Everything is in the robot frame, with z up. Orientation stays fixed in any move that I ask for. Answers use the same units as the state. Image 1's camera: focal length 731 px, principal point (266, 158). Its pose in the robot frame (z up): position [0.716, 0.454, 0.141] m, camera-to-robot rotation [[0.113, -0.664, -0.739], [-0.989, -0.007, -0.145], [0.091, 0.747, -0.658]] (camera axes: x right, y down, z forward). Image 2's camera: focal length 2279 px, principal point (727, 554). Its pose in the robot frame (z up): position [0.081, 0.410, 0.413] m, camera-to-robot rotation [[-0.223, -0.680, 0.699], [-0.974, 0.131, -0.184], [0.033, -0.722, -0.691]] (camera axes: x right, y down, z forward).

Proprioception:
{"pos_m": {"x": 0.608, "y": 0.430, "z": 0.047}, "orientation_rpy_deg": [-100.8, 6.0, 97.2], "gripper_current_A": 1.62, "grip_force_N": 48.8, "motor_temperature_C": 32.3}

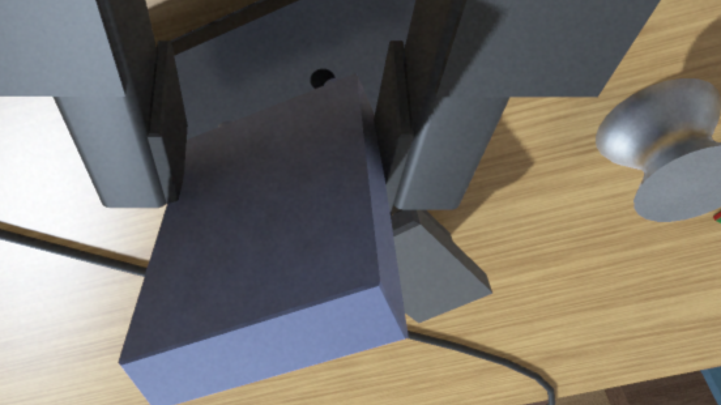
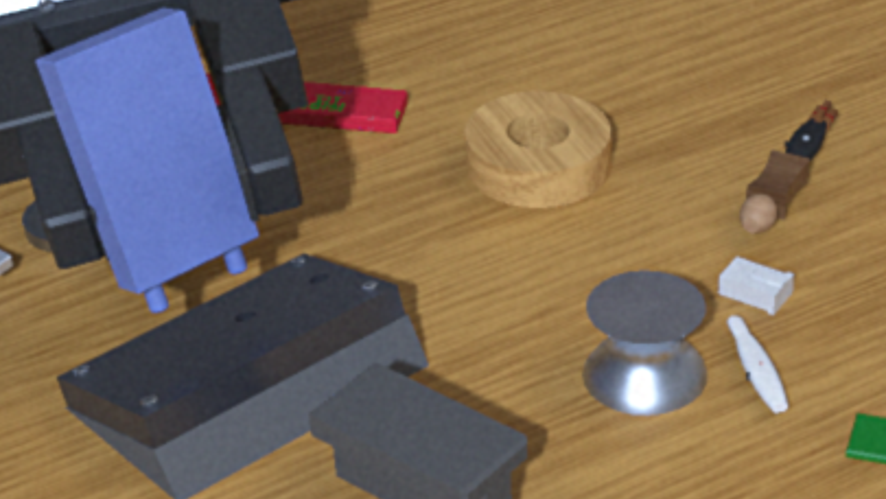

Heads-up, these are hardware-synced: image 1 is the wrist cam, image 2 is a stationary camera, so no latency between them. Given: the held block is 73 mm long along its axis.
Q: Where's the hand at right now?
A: {"x": 0.608, "y": 0.430, "z": 0.047}

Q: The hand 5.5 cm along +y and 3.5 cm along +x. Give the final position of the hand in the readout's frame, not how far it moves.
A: {"x": 0.643, "y": 0.485, "z": 0.047}

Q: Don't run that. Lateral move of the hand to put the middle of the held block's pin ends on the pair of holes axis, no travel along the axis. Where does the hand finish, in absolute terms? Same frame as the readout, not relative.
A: {"x": 0.617, "y": 0.410, "z": 0.048}
